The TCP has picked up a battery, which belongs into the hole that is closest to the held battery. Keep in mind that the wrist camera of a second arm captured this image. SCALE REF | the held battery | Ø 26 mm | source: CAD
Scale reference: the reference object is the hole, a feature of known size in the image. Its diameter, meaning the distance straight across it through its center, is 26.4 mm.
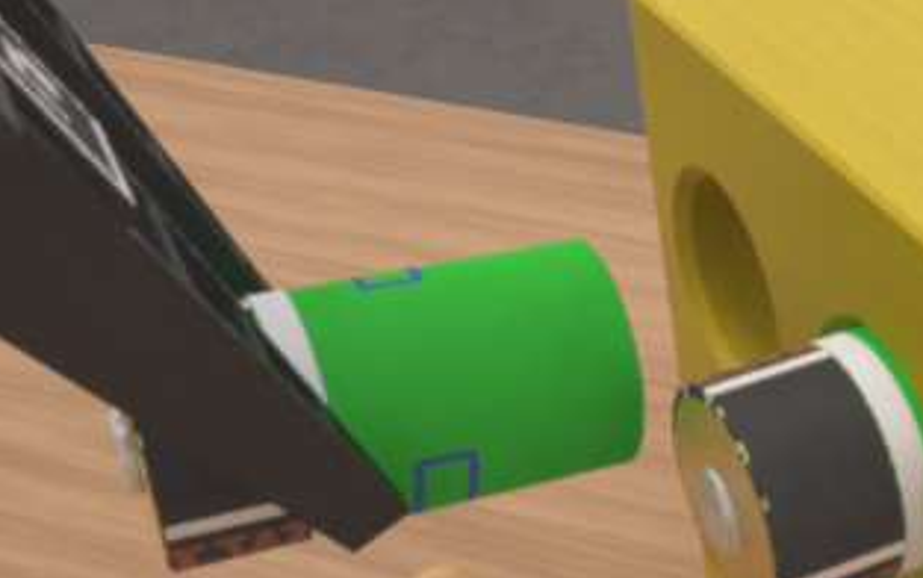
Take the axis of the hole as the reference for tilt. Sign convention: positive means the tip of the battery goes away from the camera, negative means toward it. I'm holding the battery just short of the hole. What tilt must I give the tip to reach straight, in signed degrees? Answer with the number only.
-3
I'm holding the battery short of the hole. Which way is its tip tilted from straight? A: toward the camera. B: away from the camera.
B
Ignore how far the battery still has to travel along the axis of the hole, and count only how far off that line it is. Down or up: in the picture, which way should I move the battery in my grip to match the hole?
up
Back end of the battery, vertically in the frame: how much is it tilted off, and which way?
5°, up
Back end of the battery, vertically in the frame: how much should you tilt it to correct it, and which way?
5°, down
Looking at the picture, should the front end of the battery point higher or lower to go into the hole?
higher
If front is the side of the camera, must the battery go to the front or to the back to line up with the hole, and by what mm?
To the back, 5 mm.
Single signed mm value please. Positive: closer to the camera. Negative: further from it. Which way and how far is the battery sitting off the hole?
5
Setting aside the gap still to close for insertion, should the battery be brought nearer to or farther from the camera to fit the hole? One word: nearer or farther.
farther
